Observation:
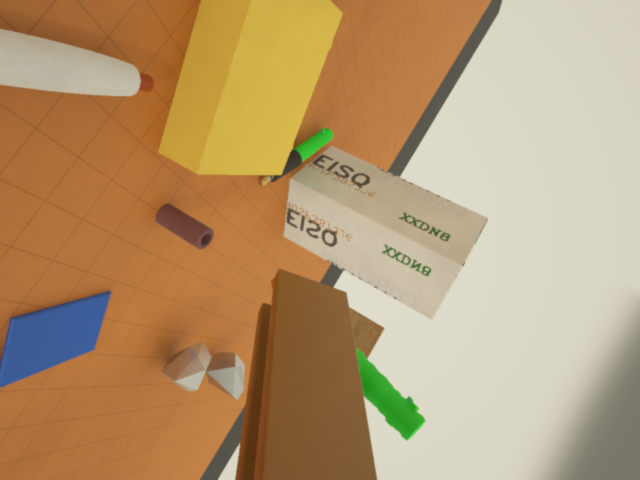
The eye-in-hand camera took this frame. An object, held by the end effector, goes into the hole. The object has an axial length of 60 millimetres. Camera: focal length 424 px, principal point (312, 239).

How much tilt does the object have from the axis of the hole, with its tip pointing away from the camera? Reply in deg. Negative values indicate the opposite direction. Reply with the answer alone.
11.3
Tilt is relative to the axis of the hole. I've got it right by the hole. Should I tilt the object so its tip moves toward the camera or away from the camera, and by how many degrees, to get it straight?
Tip toward the camera, 11.3°
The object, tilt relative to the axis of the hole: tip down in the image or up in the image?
up
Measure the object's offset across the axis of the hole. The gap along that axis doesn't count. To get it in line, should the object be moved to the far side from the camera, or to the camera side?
To the far side from the camera, 1.6 mm.
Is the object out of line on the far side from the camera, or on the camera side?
On the camera side, 1.6 mm.
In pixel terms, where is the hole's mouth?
(206, 239)
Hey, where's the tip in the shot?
(274, 280)
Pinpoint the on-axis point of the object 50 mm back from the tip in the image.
(388, 401)
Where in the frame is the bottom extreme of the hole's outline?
(202, 245)
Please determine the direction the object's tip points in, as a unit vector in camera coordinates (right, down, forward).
[-0.64, -0.58, 0.50]
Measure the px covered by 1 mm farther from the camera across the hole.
1.5
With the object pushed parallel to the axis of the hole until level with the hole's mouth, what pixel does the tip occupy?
(204, 237)
